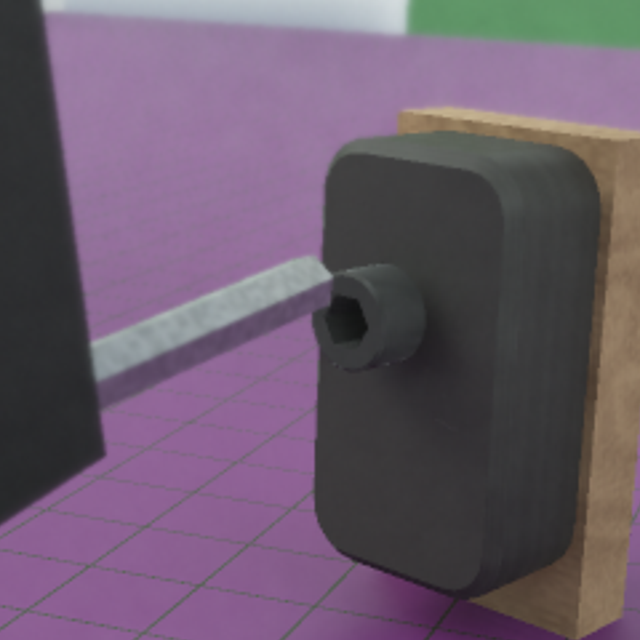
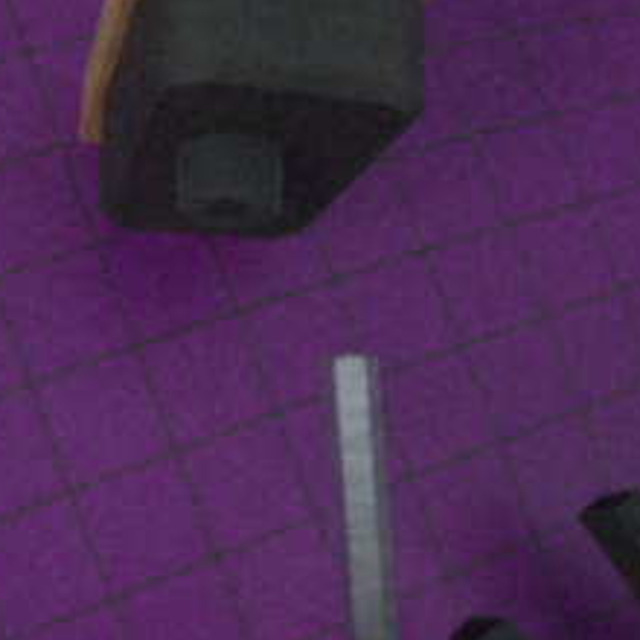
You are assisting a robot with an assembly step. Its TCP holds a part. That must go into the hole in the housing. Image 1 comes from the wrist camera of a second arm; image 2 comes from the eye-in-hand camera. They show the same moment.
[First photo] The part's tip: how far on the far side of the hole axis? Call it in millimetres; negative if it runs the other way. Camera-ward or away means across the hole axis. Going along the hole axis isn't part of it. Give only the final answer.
-12
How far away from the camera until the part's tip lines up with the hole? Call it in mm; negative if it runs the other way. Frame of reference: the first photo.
+12
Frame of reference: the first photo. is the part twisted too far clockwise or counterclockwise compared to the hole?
counterclockwise
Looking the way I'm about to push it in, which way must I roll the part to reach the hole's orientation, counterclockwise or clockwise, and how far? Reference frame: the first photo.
Clockwise, 18°.
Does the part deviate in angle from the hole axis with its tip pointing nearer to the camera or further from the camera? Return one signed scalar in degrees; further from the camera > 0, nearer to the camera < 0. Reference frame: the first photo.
+4
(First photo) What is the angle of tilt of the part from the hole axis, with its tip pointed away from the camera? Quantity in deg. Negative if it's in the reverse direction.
+4
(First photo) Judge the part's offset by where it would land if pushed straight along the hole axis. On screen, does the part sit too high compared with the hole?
Yes
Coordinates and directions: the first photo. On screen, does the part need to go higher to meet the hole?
No
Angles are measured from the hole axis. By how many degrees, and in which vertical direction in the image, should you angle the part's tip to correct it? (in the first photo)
9° down
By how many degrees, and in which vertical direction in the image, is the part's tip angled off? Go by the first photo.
9° up
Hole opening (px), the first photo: [345, 322]
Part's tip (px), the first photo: [312, 281]
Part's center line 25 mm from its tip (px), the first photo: [122, 364]
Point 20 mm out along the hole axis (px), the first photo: [203, 353]
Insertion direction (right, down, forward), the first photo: [0.65, -0.18, 0.74]
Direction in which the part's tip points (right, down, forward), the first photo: [0.56, -0.32, 0.77]
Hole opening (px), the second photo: [228, 211]
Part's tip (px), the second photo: [348, 354]
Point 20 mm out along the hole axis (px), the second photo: [225, 405]
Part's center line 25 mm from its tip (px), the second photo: [368, 616]
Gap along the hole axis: 16 mm
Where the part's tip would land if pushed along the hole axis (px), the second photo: [348, 195]
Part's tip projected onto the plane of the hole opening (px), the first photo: [424, 260]
